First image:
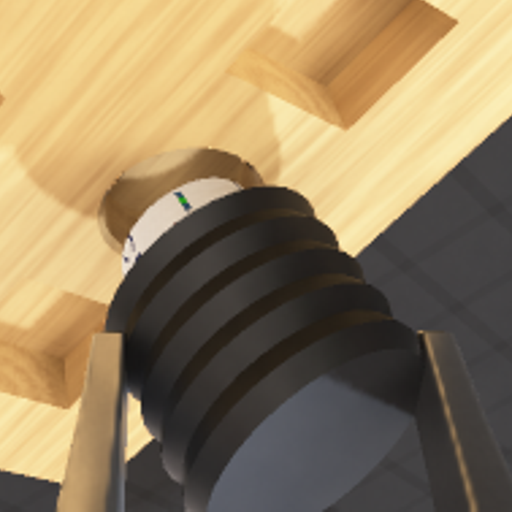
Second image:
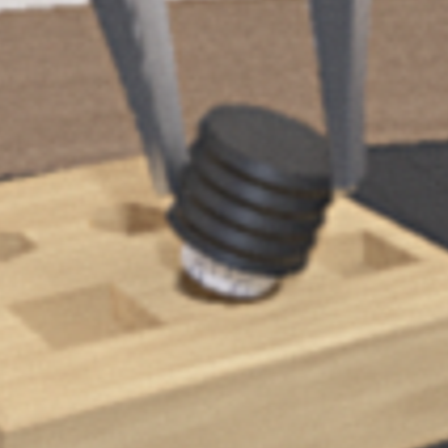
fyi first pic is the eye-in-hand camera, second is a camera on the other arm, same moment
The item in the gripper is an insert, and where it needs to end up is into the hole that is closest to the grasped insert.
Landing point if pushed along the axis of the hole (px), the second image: (225, 283)
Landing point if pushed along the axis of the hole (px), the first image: (181, 213)
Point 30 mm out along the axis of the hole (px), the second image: (230, 144)
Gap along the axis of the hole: 3.1 mm
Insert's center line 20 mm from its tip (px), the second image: (256, 187)
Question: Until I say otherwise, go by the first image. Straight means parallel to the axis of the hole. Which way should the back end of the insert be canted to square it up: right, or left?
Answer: It should be canted left.
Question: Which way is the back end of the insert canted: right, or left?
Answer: It's canted right.
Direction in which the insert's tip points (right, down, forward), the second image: [-0.25, 0.78, 0.58]
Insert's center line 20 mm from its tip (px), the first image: (265, 359)
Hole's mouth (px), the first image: (182, 209)
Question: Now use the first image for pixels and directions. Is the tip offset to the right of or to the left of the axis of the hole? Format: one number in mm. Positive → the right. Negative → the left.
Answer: -0.3
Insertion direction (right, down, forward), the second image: [0.03, 0.88, 0.48]
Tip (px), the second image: (225, 269)
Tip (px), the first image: (185, 232)
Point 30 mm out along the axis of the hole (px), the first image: (230, 433)
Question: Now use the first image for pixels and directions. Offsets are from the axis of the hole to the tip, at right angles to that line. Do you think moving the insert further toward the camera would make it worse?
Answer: No
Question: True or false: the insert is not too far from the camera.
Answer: False
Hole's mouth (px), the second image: (227, 281)
